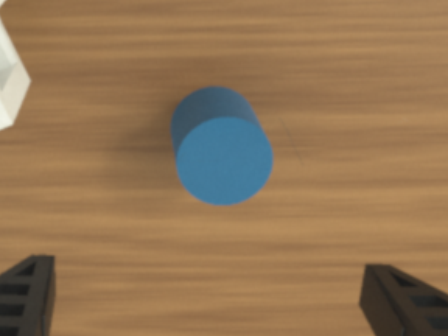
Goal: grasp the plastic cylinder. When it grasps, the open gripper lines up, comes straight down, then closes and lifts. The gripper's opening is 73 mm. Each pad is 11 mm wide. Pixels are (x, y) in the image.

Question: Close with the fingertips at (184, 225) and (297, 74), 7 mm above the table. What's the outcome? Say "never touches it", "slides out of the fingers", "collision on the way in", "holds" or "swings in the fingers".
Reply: holds
